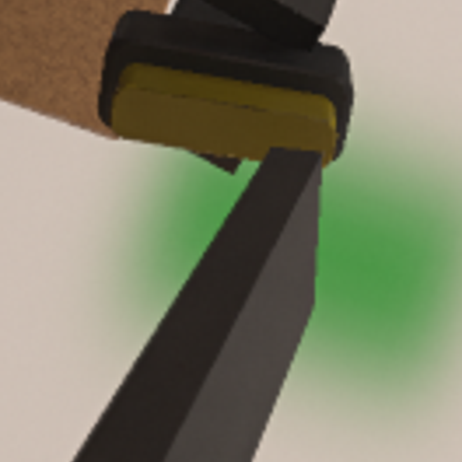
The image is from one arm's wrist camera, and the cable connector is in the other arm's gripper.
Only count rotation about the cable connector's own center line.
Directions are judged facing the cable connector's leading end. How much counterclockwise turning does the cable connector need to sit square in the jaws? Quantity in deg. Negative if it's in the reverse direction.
-17.5
